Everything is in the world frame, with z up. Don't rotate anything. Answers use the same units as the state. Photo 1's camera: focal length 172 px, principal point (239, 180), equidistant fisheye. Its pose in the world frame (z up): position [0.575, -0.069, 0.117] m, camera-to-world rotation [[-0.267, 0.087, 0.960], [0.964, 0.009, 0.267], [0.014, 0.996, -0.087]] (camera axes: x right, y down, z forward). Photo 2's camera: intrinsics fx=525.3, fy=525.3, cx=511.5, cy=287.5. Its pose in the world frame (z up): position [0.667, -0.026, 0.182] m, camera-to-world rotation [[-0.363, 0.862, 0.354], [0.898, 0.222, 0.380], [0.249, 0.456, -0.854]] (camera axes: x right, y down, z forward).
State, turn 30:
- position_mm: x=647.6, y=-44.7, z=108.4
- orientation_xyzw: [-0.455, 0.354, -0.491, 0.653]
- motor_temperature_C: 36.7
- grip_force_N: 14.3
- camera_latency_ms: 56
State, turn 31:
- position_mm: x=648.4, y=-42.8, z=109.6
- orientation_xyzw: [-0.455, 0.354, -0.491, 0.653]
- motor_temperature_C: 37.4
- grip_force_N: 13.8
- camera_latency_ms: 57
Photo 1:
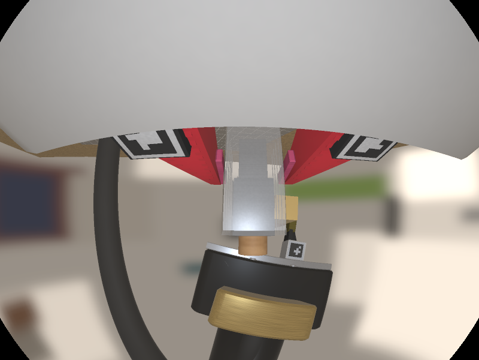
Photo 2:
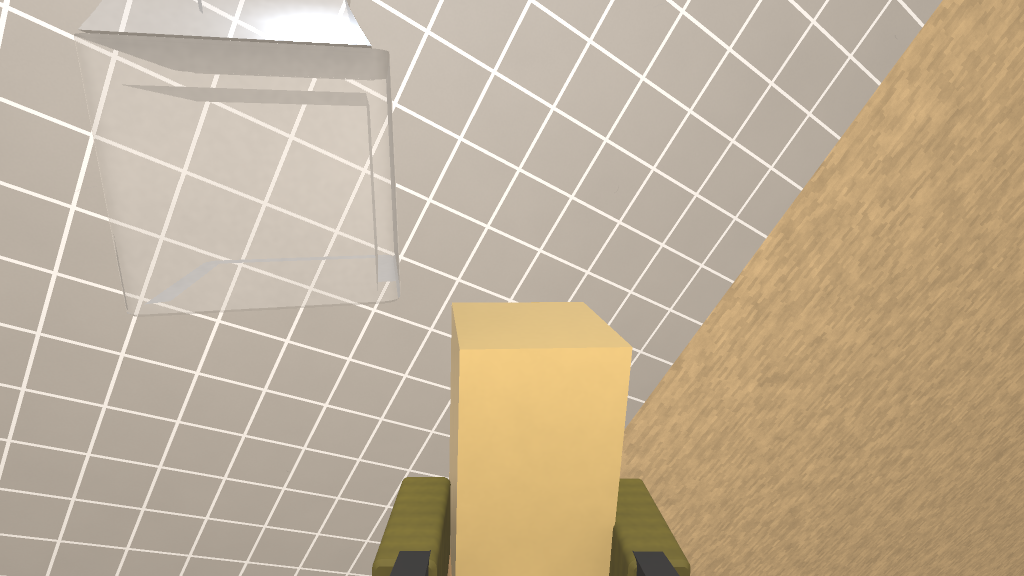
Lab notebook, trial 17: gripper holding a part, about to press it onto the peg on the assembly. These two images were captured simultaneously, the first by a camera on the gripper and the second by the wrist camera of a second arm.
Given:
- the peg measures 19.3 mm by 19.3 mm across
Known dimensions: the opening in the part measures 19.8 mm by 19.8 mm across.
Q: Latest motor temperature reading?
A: 37.4 C
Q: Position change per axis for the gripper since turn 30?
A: x=0.8, y=1.9, z=1.2
